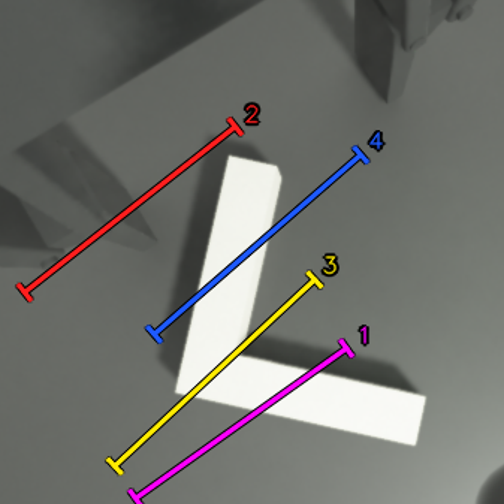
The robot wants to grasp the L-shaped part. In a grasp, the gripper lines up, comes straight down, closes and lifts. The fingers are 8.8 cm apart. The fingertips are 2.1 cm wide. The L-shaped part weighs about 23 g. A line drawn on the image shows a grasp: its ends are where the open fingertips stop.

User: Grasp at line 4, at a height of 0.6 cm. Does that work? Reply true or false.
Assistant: true
